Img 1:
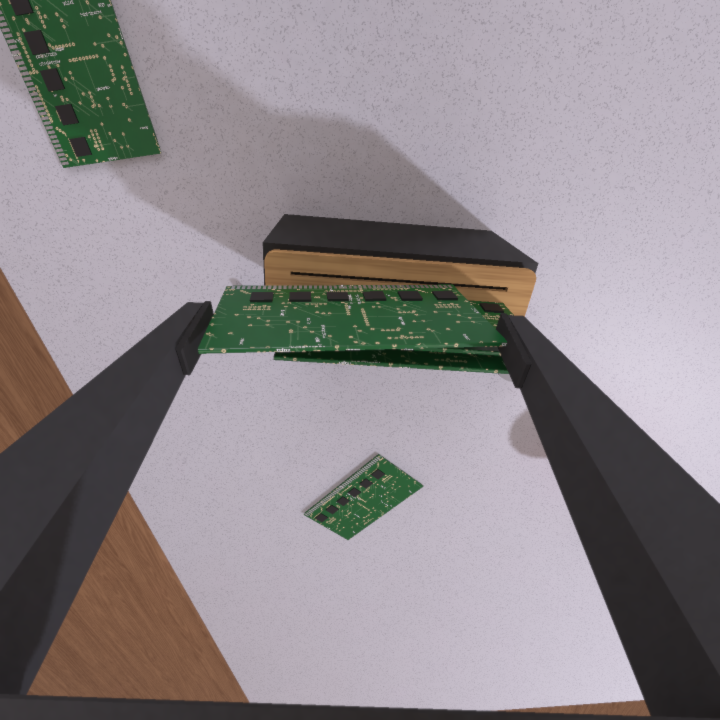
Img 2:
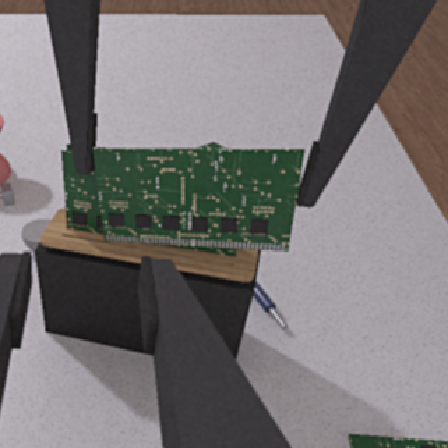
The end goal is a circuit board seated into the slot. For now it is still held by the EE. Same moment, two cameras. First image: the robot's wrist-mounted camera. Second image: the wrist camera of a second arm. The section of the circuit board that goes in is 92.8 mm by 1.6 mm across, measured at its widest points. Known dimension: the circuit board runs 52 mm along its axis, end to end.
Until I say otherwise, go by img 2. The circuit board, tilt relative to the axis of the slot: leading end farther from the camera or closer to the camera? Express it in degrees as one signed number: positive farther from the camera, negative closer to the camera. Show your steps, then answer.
Leading end at [192, 245]
50 mm back along its center line: [192, 154]
If it were straight, that would be at [204, 155]
The difference has a component of 1.0 px farther from the camera
At about 1.09 px/mm, that's 1.0 / 1.09 = 0.9 mm
Its tail end leans asin(0.9 / 50) = 1° that way, so its leading end points closer to the camera
Answer: -1

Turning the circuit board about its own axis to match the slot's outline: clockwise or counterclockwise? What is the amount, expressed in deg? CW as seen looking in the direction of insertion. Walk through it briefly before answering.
Across its leading end, its midline runs from [109, 240] to [283, 250]
Matched to the slot, that would run from [110, 238] to [283, 252]
So it's rolled about 2° counterclockwise
Answer: Clockwise, 2°

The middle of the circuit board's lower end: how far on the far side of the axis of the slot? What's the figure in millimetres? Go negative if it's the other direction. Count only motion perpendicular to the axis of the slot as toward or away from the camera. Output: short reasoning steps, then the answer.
Img 2: leading end at [192, 245], slot at [144, 249]
Img 1: leading end at [343, 286], slot at [400, 281]
Let g be the gap along the axis, d the offset away from img 2's camera, and s the offset to the right in img 2
s ≈ 24.1 mm
In img 2 it looks 2.9 mm out along the axis: 0.79 g + 0.61 d - 0.03 s = 2.9
In img 1 it looks -6.2 mm out along the axis: 0.34 g + 0.9 d - 0.28 s = -6.2
Solving: g = 5.8 mm, d = -1.6 mm
Answer: -1.6

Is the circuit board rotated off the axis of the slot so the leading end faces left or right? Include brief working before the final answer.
Leading end at [192, 245]
50 mm back along its center line: [192, 154]
If it were straight, that would be at [204, 155]
The difference has a component of 11.6 px left
At about 2.28 px/mm, that's 11.6 / 2.28 = 5.1 mm
Its tail end leans asin(5.1 / 50) = 6° that way, so its leading end points right
Answer: Right

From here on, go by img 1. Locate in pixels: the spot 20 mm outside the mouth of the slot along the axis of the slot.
[406, 299]

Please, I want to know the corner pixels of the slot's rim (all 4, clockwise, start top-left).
[294, 271], [504, 287], [502, 291], [294, 276]

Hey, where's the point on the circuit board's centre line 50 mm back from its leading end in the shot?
[359, 344]

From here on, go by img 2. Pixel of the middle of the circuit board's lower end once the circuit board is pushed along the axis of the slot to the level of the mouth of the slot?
[190, 254]

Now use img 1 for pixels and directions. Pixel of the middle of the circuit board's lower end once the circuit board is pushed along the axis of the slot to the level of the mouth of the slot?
[343, 282]

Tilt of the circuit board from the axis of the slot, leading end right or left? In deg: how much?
Left, 6°

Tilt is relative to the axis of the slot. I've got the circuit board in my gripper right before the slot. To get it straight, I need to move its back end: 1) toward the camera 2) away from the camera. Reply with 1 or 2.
1

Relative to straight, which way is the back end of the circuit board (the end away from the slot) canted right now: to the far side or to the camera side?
Far side
